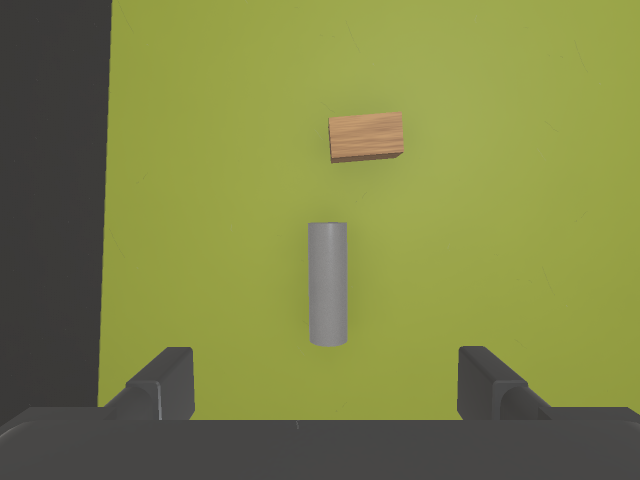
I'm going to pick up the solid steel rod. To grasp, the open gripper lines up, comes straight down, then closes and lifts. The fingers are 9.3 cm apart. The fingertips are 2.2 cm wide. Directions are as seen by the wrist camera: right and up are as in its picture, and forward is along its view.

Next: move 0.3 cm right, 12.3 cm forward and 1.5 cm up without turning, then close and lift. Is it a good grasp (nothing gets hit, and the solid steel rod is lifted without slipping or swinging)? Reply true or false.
false

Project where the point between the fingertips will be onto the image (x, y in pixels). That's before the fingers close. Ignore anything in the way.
(326, 288)

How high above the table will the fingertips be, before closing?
2.9 cm
